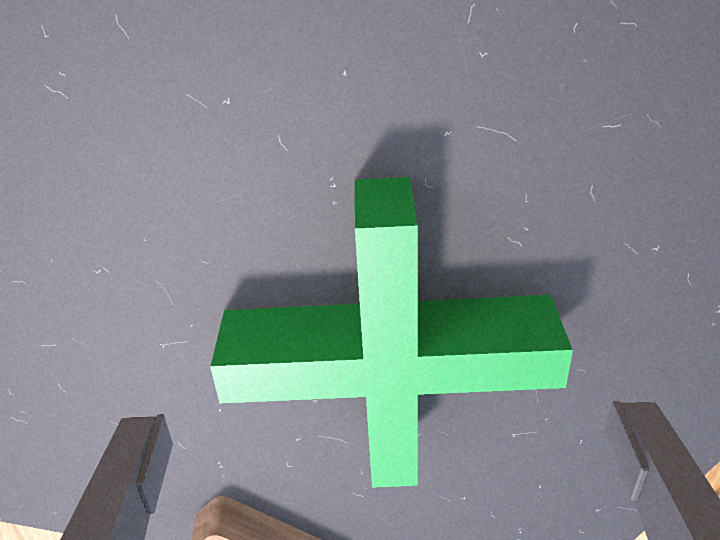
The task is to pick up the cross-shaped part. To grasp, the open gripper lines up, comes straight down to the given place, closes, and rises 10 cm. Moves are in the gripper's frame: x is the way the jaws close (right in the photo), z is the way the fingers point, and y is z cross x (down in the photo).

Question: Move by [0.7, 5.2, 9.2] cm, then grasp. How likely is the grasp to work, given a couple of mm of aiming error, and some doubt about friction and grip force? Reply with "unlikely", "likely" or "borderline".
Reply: borderline
